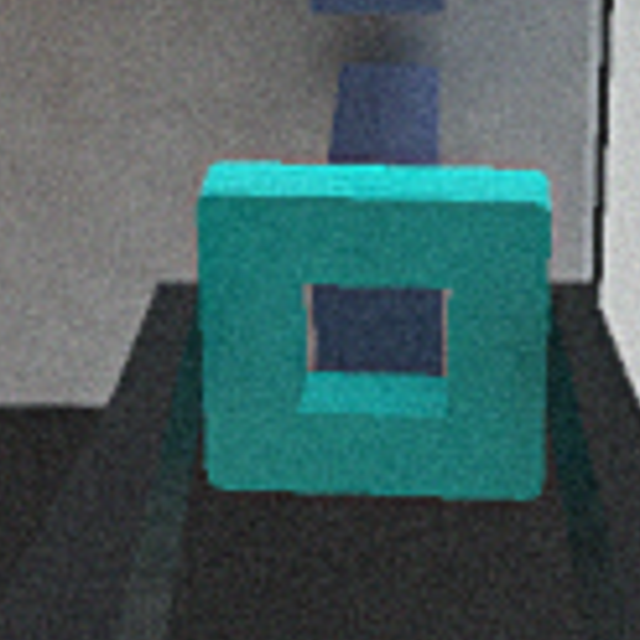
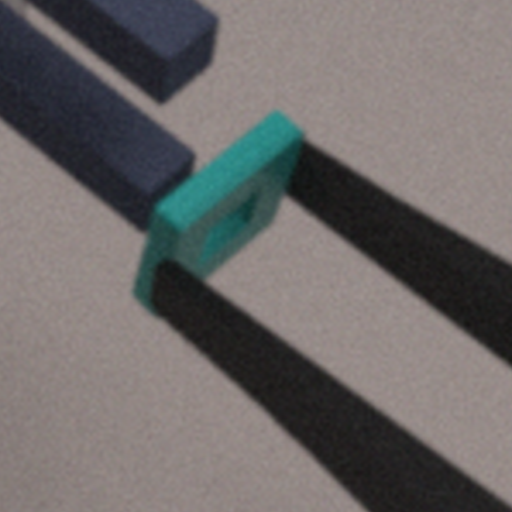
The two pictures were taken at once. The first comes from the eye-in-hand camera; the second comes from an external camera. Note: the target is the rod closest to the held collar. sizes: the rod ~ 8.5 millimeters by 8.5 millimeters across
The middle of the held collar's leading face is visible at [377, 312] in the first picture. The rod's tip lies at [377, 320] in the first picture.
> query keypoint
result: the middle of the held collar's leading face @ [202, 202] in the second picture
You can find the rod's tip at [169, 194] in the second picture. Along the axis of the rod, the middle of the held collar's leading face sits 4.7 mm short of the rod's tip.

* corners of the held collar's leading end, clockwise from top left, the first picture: [206, 159], [549, 168], [539, 457], [217, 446]
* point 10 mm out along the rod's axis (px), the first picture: [373, 398]
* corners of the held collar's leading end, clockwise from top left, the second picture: [152, 207], [279, 104], [248, 199], [128, 297]
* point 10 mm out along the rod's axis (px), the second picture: [232, 244]
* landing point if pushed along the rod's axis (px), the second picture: [172, 179]
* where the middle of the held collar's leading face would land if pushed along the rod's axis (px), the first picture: [379, 278]

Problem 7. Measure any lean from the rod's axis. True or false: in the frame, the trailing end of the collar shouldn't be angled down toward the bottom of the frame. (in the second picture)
True

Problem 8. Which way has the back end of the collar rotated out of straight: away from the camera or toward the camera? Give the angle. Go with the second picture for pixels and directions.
Away from the camera, 3°

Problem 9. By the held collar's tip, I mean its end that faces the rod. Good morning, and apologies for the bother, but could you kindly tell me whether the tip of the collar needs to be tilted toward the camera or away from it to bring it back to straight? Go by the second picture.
Away

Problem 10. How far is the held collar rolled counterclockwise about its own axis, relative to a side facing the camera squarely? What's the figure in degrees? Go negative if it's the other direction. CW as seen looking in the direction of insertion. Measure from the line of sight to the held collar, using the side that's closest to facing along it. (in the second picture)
-29

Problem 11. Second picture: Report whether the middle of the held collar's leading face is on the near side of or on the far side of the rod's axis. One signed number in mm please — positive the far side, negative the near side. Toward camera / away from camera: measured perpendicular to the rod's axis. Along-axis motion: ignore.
-3

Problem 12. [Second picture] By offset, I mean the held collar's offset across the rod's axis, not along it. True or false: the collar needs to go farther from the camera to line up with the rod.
True

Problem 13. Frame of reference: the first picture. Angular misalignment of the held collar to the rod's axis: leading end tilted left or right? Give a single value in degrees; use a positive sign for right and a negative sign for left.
2

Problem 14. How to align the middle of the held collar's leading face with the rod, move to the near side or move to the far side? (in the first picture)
far side
